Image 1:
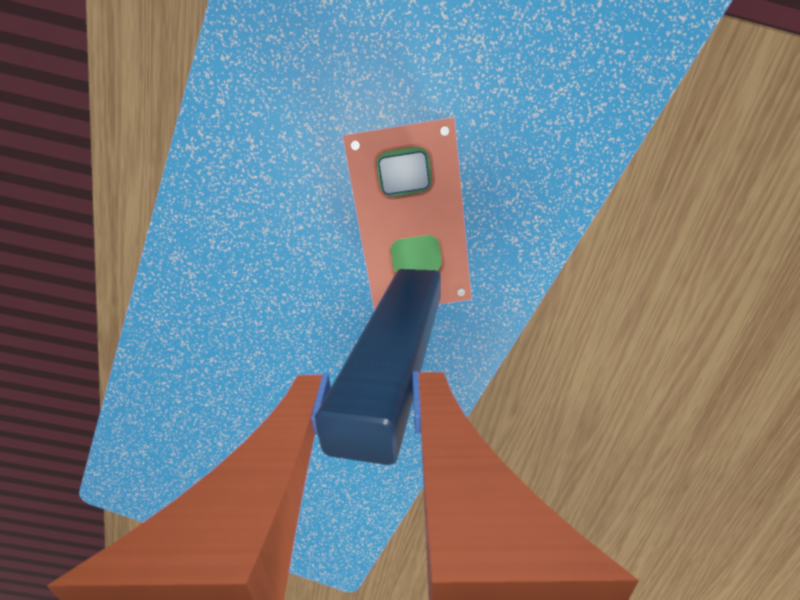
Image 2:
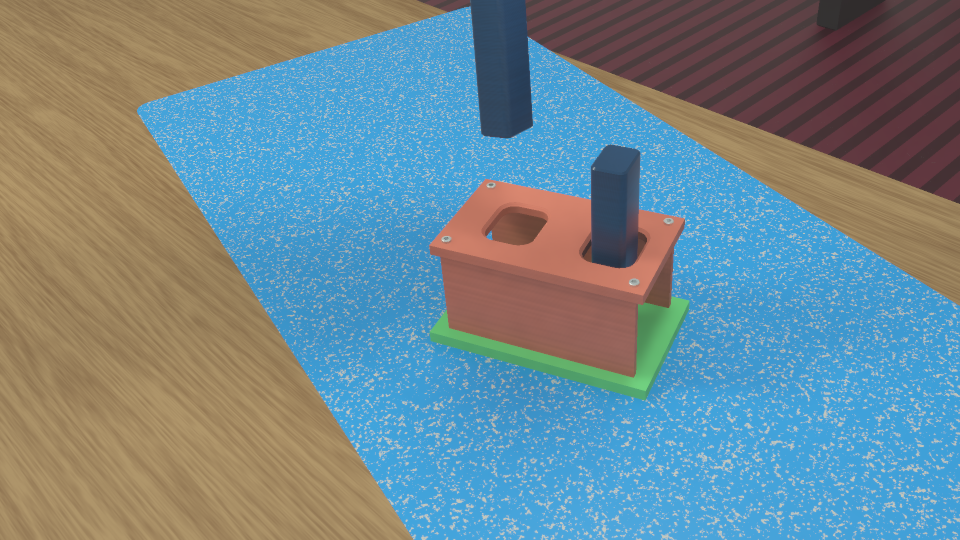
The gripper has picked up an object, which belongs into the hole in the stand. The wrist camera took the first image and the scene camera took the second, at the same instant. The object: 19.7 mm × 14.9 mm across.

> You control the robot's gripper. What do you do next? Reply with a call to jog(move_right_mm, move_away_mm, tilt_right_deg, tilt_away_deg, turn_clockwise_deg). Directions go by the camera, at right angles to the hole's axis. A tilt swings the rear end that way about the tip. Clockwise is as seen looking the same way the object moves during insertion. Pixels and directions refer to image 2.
jog(1.3, -1.1, 0, -14, -7)
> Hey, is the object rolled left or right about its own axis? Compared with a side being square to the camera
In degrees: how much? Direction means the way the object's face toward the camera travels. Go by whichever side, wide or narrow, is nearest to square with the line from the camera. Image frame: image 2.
left, 34 deg
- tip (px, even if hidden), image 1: (418, 284)
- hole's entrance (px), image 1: (416, 257)
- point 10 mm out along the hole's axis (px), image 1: (416, 262)
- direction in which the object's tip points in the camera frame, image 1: [0.21, -0.45, 0.87]
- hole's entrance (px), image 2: (516, 223)
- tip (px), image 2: (507, 131)
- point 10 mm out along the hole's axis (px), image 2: (515, 203)
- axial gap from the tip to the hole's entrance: 45 mm
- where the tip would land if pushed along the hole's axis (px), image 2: (513, 221)
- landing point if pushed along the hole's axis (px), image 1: (415, 261)
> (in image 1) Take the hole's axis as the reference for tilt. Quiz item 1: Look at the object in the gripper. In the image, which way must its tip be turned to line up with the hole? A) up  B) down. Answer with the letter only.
B
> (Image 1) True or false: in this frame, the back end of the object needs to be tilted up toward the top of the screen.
True
